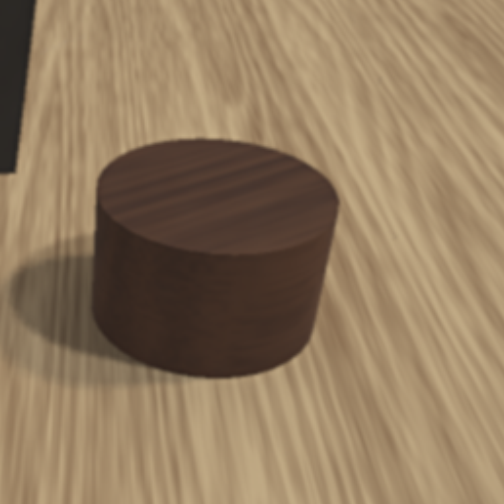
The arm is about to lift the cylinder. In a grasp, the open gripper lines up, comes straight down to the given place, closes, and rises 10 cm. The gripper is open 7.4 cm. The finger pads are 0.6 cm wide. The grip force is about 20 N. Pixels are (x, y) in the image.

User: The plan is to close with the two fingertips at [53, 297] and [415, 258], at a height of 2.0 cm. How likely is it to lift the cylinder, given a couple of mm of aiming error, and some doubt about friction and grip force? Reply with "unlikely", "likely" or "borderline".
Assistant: borderline
